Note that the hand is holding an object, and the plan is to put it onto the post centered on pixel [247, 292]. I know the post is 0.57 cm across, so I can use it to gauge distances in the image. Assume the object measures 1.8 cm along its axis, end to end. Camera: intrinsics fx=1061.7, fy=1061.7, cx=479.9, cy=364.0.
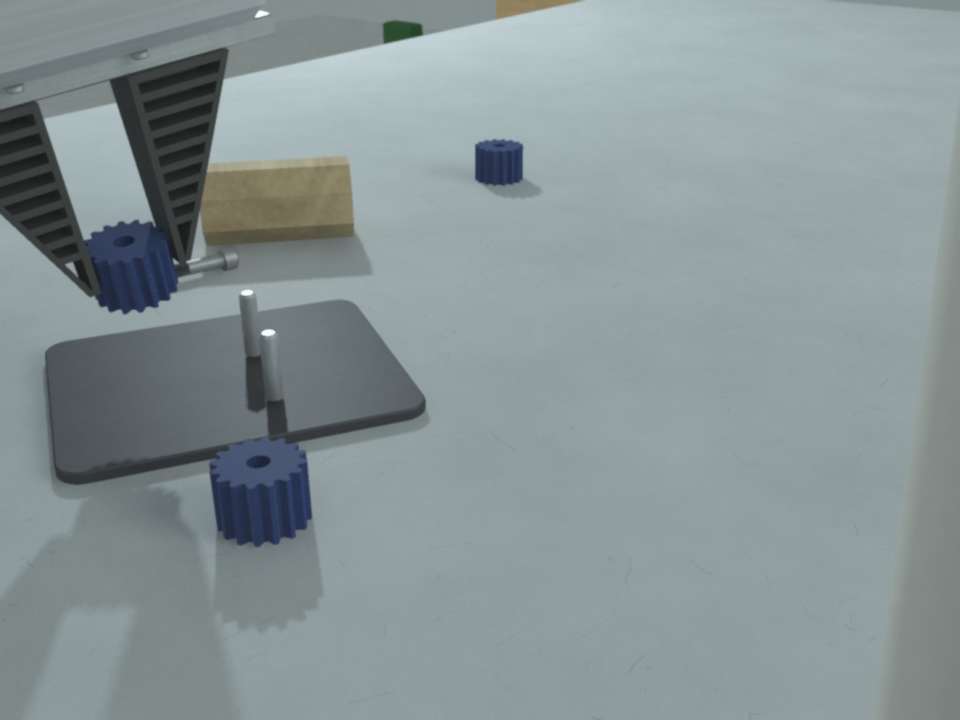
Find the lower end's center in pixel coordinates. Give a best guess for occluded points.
(137, 290)
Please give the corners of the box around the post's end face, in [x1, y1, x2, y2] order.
[241, 290, 252, 294]
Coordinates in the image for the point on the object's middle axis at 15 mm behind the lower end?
(126, 249)
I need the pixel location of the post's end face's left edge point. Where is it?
(241, 293)
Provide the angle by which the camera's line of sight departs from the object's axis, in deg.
58°
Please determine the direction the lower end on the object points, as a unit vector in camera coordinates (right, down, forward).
[0.03, 0.78, 0.62]
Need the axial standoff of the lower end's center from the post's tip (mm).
9.1 mm
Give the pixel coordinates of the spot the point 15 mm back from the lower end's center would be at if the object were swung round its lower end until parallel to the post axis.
(130, 244)
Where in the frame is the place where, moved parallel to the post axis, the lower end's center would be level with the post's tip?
(141, 317)
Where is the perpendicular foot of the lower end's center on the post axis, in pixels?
(244, 266)
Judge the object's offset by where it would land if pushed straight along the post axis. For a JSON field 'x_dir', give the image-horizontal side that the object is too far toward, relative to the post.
left
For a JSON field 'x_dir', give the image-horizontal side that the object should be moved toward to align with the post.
right
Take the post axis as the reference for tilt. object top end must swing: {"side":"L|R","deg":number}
{"side":"R","deg":5}
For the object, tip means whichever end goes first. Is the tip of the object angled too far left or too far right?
Too far right
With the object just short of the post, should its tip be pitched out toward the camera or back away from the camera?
Out toward the camera
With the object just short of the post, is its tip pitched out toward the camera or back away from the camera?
Back away from the camera
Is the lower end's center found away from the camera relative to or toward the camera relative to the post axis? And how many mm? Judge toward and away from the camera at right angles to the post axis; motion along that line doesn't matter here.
toward, 10.7 mm
